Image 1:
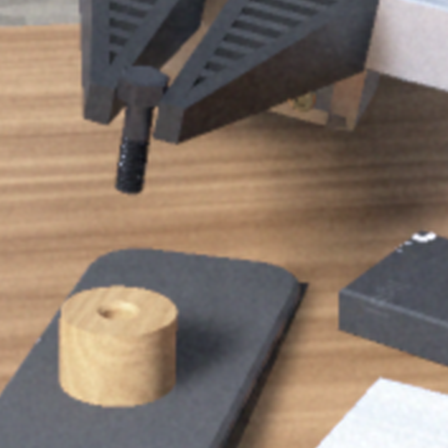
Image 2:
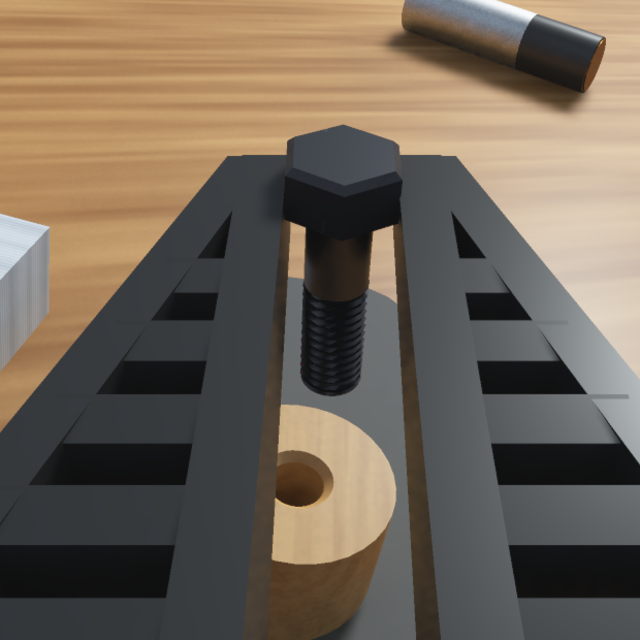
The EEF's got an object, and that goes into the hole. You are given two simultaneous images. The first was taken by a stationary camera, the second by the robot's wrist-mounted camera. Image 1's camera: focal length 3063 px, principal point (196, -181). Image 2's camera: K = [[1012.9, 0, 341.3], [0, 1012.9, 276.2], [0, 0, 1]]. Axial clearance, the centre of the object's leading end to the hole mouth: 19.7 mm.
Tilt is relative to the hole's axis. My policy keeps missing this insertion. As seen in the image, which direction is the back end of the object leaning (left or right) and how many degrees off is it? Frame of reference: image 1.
Right, 7 degrees

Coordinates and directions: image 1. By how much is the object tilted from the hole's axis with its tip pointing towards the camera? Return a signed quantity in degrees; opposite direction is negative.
-2

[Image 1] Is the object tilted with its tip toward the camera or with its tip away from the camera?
It's tilted 2° with its tip away from the camera.

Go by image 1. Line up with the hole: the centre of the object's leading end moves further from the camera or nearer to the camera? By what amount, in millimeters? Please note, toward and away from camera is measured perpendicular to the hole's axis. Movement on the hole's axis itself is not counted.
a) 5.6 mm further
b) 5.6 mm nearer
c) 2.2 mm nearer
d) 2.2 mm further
b

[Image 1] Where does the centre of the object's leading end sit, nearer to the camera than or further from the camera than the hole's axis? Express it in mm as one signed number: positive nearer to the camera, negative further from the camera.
-5.6
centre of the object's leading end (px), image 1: (128, 188)
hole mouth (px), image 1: (118, 310)
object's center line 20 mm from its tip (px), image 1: (144, 79)
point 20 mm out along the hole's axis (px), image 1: (119, 200)
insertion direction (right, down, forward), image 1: [-0.02, 0.96, 0.27]
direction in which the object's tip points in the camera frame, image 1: [-0.13, 0.95, 0.30]
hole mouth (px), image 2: (297, 478)
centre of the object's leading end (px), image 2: (330, 376)
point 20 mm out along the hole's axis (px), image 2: (330, 325)
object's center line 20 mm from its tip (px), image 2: (343, 164)
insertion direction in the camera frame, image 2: [-0.17, 0.77, 0.62]
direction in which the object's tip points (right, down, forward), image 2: [-0.05, 0.78, 0.62]
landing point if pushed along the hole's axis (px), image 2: (295, 527)
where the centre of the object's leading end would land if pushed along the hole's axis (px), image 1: (127, 296)

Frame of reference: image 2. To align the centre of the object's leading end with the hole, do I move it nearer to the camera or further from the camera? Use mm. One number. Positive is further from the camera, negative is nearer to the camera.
5.7

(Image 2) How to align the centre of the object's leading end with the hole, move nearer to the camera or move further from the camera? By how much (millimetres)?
further, 5.7 mm
